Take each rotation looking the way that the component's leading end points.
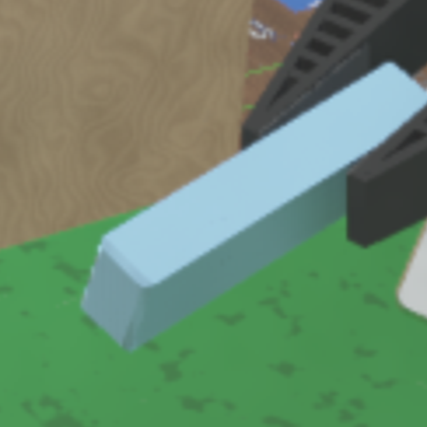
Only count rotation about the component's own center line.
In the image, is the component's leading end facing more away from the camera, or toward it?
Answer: Toward
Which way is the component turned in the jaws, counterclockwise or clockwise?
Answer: Counterclockwise
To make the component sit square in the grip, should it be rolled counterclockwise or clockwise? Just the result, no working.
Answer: Clockwise
